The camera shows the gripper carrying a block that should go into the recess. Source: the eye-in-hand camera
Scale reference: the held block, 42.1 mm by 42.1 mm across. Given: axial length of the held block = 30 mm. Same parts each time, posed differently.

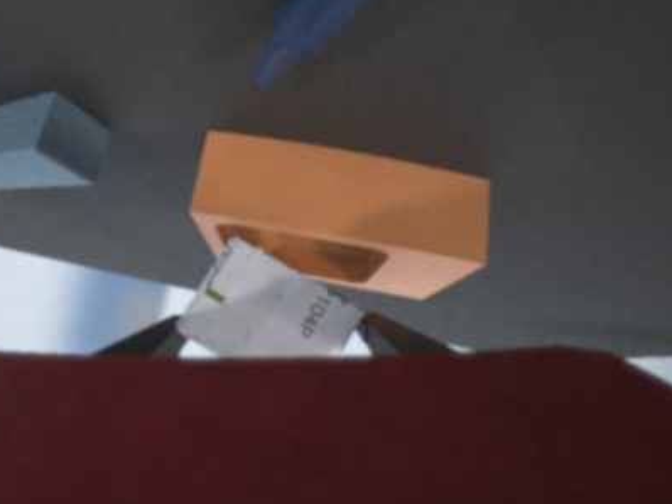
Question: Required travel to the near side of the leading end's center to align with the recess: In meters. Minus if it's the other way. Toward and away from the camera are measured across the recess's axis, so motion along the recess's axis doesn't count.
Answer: +0.0040
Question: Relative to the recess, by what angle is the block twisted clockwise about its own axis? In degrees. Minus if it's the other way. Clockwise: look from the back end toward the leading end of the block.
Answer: -5
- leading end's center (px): (300, 286)
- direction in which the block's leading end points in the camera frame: [0.54, -0.84, 0.08]

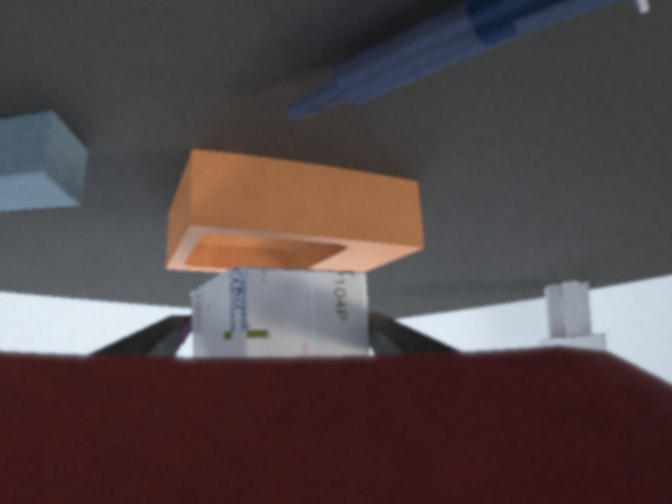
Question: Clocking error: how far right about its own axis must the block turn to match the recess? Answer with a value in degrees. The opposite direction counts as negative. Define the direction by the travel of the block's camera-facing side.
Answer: -7
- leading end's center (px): (273, 281)
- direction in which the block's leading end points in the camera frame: [-0.03, -0.99, 0.17]
